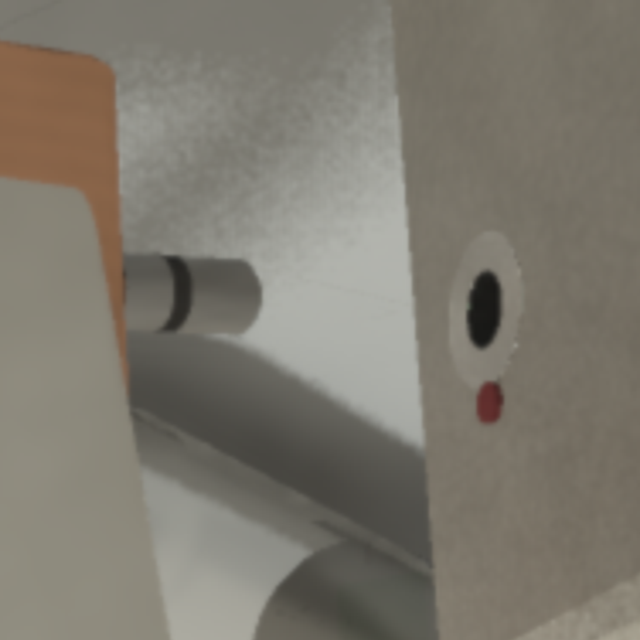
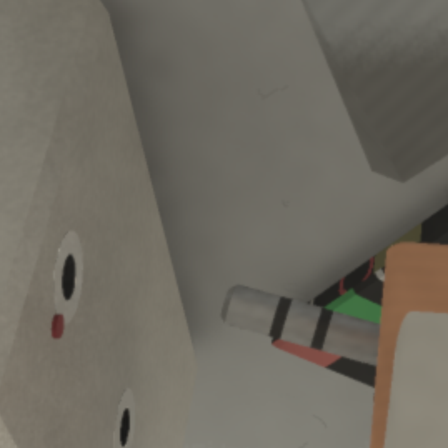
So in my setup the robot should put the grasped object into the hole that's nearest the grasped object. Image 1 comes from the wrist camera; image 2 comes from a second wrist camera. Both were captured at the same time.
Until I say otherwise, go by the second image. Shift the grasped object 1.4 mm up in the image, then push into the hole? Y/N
No. Swing the grasped object's back end 13° up in the image and 5° towards the camera, pivoting on its tip. Then make that move, and guide it straight in.
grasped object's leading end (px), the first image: [248, 297]
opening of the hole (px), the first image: [485, 309]
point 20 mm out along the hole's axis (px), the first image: [92, 262]
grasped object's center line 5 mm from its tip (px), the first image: [156, 293]
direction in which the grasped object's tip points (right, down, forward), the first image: [0.87, 0.09, 0.48]
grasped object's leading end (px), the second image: [225, 302]
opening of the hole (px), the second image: [68, 277]
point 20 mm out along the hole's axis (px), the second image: [316, 290]
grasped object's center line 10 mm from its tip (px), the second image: [342, 335]
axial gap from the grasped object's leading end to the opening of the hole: 12.6 mm
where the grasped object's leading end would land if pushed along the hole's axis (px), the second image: [67, 293]
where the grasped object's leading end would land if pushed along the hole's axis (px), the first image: [494, 326]

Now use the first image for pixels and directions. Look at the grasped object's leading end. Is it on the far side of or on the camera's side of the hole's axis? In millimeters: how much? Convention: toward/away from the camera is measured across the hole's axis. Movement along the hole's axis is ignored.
camera's side, 1.2 mm
